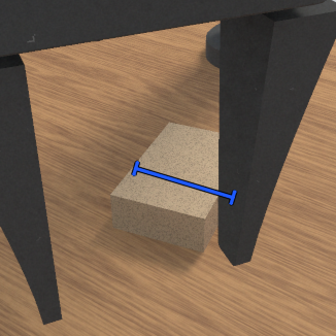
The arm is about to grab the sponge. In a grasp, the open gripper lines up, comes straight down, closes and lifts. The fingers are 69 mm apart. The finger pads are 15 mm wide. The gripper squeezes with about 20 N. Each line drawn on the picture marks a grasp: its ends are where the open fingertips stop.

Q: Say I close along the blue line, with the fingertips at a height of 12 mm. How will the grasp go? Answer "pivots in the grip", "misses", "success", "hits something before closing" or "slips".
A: success
